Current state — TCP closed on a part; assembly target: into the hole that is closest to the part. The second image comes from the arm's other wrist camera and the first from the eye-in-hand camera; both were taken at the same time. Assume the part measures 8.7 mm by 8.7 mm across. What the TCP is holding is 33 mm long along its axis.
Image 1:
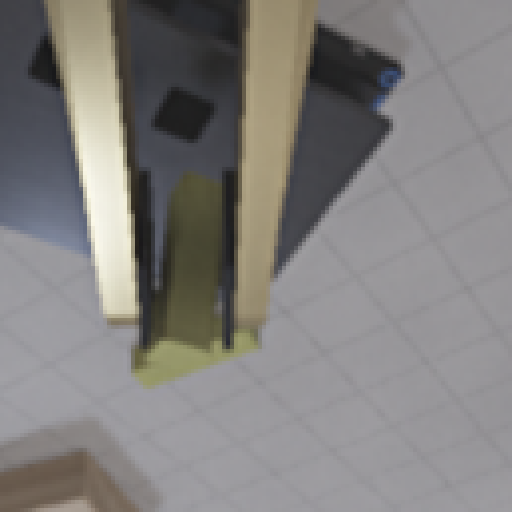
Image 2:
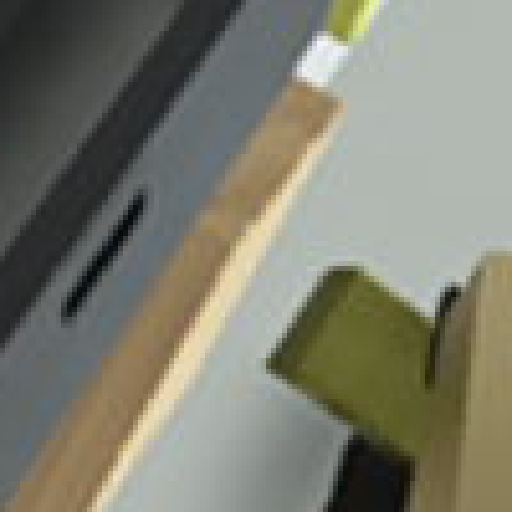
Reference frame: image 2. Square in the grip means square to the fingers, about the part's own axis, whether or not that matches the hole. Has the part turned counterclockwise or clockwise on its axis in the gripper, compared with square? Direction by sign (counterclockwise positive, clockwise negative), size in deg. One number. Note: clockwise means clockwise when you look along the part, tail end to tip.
-22.7
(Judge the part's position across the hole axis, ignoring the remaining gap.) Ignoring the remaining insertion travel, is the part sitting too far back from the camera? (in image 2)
Yes.
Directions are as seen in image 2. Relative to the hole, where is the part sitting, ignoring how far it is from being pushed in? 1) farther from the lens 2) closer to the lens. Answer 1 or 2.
1
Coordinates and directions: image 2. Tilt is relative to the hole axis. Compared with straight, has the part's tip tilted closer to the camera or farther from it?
Closer to the camera.
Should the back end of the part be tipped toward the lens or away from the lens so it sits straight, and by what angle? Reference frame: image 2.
Toward the lens, 15.4°
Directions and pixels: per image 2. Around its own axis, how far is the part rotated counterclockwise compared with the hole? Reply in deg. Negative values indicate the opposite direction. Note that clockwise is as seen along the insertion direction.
+4.1
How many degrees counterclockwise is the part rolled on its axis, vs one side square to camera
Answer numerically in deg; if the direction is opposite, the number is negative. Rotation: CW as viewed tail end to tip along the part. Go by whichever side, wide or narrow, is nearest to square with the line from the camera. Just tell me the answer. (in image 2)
-7.4
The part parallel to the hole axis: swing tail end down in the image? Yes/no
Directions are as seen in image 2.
No
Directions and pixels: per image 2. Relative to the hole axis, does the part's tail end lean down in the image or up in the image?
Down
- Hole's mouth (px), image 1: (183, 116)
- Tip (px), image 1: (199, 191)
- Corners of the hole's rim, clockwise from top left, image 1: (171, 84), (219, 105), (195, 145), (148, 126)
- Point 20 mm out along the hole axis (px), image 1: (185, 188)
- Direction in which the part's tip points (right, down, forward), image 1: [0.10, -0.90, 0.42]
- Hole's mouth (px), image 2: (104, 256)
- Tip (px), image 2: (311, 318)
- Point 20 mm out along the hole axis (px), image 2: (352, 412)
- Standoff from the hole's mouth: 14 mm
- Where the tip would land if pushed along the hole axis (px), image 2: (143, 212)
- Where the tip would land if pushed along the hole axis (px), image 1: (197, 140)
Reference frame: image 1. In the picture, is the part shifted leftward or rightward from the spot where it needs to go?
It's shifted rightward.
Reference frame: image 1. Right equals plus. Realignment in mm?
-2 mm
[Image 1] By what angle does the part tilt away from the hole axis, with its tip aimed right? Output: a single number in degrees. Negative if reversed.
+7.8
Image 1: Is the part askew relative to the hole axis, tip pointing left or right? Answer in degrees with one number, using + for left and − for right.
-7.8
